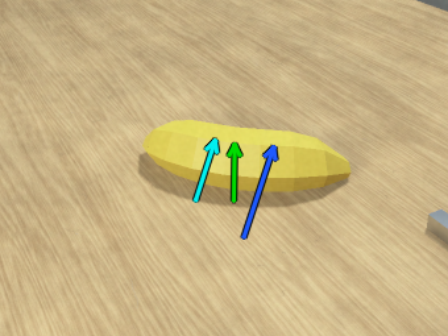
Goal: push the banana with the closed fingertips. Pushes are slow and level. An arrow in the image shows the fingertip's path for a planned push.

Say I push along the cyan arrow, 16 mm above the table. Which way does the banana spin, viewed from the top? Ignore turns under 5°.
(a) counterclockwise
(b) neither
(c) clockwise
c
